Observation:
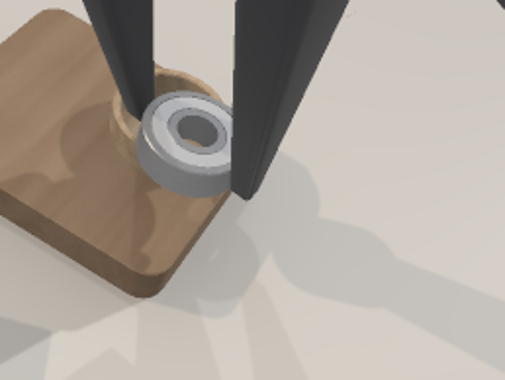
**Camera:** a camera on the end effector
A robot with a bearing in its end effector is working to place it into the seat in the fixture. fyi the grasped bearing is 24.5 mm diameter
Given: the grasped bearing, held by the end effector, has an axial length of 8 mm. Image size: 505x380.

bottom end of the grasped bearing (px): (188, 154)
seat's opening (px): (171, 111)
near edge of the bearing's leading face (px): (178, 194)
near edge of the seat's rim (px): (160, 148)
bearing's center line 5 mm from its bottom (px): (194, 139)
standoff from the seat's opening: 4.5 mm
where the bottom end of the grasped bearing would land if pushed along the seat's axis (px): (184, 167)
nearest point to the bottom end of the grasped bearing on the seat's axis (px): (175, 97)
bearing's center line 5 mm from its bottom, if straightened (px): (193, 139)

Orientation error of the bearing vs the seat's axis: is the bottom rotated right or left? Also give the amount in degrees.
2° left

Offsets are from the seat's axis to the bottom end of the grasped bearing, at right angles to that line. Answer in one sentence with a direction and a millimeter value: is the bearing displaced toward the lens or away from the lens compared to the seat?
It is displaced 15.9 mm toward the lens.

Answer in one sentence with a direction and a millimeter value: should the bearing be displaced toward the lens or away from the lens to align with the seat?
It should be displaced 15.9 mm away from the lens.

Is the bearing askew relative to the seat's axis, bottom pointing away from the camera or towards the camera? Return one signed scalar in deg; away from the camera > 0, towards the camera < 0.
-3

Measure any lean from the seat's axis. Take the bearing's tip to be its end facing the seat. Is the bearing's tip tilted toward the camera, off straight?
Yes.
